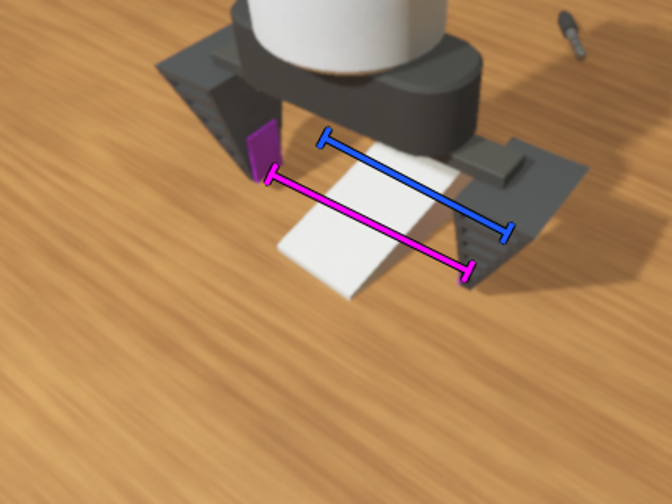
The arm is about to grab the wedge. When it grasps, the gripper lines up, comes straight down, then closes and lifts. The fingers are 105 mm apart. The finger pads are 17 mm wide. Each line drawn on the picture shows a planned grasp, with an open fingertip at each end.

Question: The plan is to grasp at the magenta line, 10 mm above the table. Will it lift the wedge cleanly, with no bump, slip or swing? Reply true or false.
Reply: true
